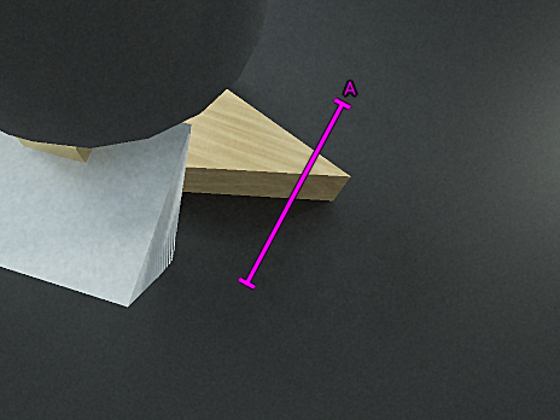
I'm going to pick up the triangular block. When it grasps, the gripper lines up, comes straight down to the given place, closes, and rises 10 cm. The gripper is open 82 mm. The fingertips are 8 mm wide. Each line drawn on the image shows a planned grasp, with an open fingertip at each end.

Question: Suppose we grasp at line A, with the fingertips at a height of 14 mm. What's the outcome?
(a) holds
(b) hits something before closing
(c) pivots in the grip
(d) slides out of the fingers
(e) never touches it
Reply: a
